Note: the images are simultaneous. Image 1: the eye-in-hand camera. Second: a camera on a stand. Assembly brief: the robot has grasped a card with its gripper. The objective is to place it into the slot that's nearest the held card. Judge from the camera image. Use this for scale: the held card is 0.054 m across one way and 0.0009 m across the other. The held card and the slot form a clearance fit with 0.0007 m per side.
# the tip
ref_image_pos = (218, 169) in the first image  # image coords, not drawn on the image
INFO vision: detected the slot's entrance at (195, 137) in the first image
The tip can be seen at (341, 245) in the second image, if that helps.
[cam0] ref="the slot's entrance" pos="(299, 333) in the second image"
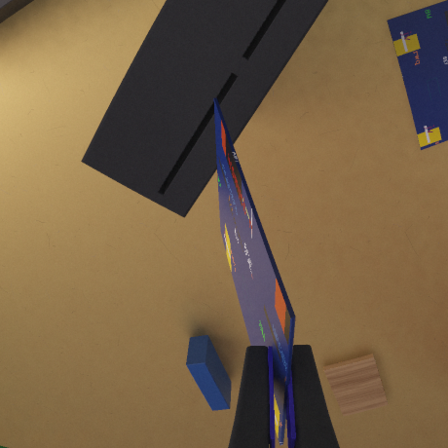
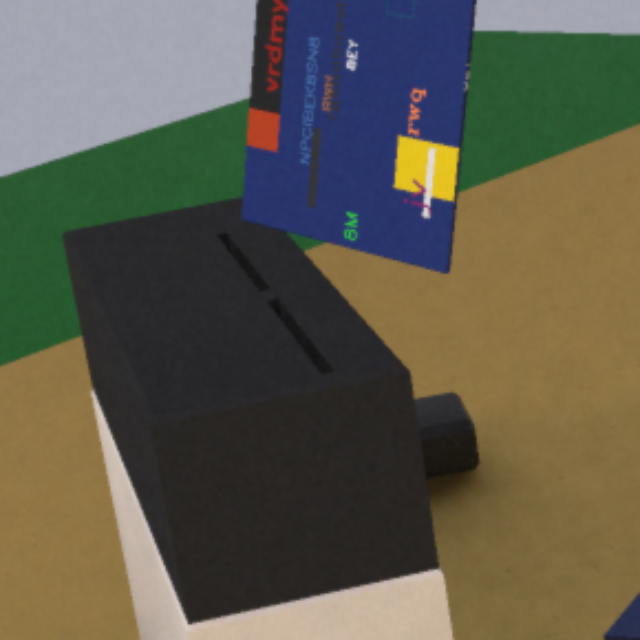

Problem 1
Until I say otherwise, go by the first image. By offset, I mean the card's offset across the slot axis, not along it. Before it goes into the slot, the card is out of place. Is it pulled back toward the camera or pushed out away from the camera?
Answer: Pushed out
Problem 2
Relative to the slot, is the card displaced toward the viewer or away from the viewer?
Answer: Away from the viewer
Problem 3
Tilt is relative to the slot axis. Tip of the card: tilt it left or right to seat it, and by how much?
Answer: Right by 14°
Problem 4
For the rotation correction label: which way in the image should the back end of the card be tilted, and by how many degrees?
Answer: Left, 14°
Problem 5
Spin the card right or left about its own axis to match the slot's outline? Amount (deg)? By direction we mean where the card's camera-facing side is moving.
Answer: 32° right
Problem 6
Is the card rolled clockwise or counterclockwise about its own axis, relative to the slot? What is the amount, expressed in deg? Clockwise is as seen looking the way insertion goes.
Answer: 32° counterclockwise
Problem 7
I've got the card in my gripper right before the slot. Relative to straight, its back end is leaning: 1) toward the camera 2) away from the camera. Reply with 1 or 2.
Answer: 2
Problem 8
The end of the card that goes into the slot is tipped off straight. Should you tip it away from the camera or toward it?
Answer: away
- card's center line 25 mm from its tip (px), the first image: (231, 216)
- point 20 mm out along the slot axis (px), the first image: (188, 163)
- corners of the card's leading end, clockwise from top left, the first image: (213, 101), (216, 101), (222, 227), (220, 227)
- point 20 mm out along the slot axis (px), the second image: (281, 228)
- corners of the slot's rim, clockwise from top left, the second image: (266, 299), (278, 297), (335, 370), (322, 373)
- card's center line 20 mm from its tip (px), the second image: (350, 136)
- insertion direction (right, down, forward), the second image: [0.14, 0.92, 0.36]
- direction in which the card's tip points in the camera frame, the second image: [-0.09, 0.95, 0.29]
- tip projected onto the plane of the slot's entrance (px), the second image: (353, 321)
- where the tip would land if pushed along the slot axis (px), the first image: (221, 150)
